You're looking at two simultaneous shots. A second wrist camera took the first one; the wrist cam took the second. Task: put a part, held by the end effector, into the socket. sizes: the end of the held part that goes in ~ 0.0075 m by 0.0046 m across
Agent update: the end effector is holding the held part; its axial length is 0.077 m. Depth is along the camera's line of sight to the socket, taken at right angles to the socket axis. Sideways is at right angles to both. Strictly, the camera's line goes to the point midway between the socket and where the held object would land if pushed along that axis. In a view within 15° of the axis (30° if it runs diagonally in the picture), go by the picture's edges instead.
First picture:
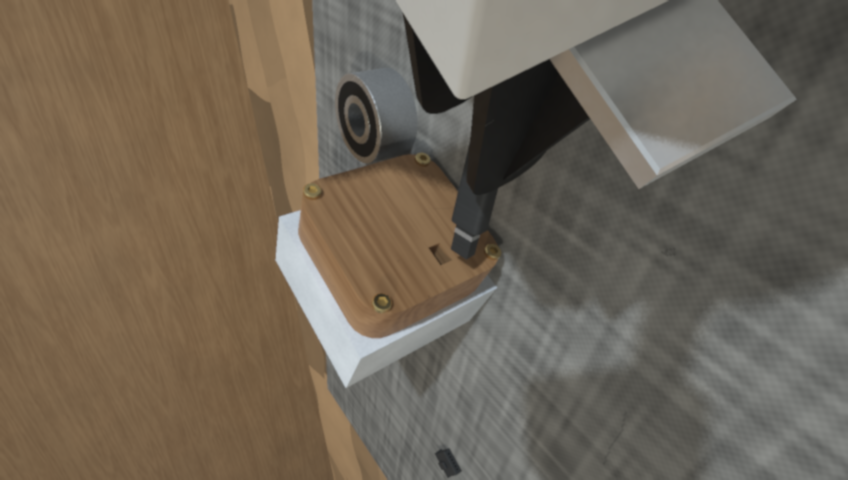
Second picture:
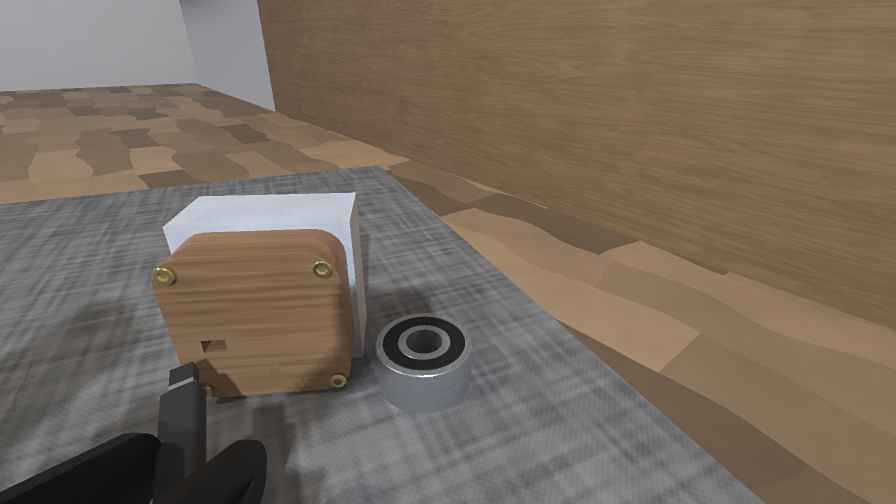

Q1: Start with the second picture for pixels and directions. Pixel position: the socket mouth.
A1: [214, 346]

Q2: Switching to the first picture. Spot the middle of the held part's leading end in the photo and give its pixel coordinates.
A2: [462, 252]

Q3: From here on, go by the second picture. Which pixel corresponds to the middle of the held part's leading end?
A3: [184, 369]

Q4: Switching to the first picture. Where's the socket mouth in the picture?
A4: [440, 253]

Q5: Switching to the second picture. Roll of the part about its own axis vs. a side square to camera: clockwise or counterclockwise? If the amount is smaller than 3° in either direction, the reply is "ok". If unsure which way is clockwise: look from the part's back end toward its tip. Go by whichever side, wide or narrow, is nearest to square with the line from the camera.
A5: counterclockwise

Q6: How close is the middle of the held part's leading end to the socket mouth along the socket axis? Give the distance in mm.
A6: 9.8 mm

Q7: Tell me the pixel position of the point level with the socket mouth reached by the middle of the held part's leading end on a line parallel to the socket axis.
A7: [196, 350]

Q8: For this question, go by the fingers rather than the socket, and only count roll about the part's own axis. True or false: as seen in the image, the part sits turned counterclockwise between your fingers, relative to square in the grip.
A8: True

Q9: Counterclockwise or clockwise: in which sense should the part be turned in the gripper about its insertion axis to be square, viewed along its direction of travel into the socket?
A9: Clockwise

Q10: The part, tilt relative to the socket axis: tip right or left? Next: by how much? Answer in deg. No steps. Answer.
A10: left, 19.0°

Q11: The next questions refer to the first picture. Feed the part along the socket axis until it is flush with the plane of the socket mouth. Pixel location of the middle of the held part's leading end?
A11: [453, 266]

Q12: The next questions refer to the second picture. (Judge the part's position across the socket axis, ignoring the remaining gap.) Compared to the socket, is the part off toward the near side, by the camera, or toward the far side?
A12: Toward the far side, 5.1 mm.

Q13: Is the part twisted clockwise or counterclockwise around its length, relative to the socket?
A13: counterclockwise

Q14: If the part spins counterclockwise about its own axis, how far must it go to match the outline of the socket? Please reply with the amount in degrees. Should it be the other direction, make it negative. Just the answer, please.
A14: -8.7

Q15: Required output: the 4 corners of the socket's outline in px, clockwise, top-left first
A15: [200, 341], [224, 339], [228, 351], [204, 353]
